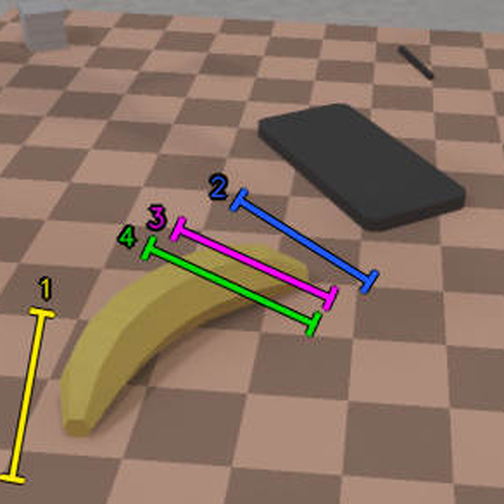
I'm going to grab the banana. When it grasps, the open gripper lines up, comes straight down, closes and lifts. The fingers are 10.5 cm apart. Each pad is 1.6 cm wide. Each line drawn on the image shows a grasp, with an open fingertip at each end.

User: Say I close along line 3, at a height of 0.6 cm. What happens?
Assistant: It's held firmly, and lifts cleanly.
